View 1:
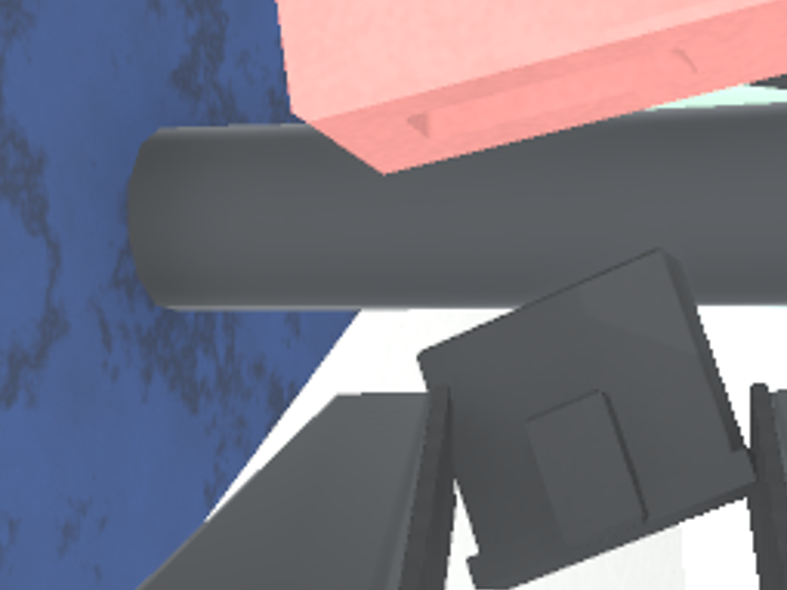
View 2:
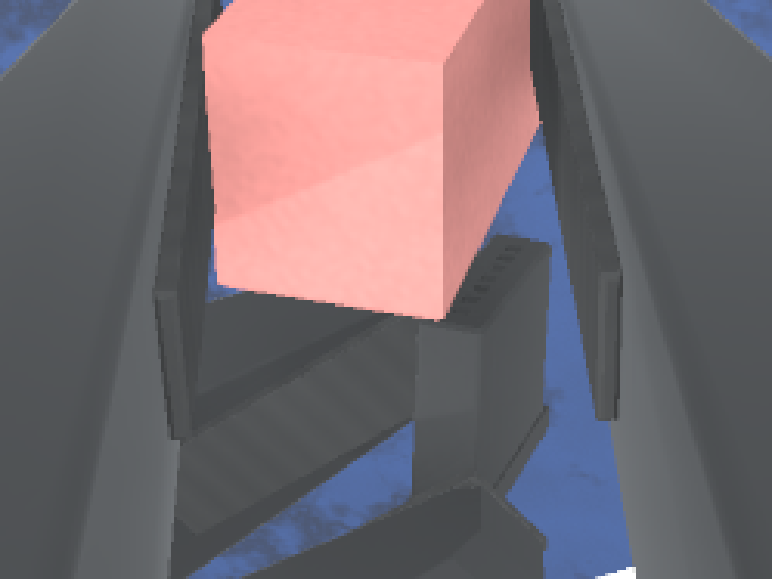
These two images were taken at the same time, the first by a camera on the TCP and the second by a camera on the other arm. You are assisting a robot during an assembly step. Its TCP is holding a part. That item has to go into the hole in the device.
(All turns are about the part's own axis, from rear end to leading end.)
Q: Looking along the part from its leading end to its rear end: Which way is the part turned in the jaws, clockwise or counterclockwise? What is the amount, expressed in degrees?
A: 20 deg clockwise

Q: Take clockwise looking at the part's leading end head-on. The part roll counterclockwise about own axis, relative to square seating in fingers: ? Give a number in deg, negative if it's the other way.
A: -20
